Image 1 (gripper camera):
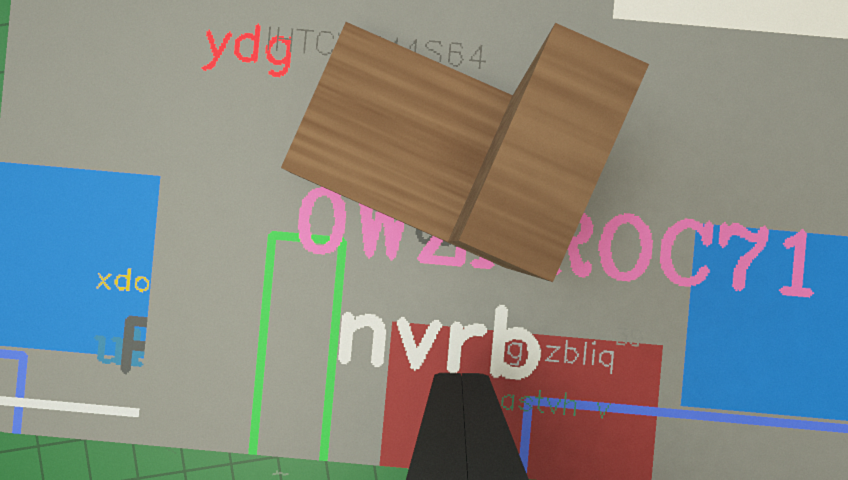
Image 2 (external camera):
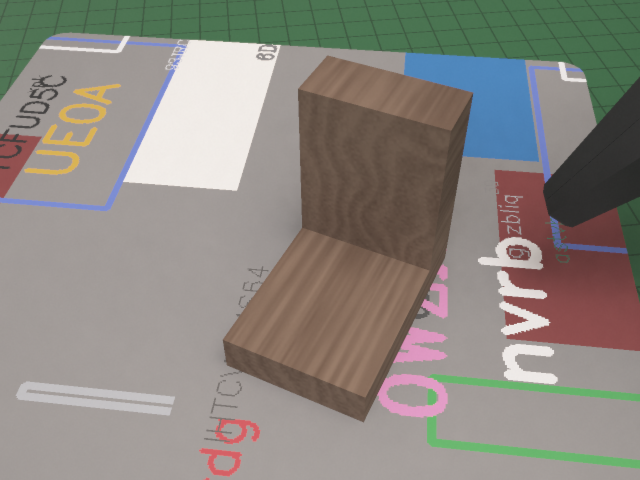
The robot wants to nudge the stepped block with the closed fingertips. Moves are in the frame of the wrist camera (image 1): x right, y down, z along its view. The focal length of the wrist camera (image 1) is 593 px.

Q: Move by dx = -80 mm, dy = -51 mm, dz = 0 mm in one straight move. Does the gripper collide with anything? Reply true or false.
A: false
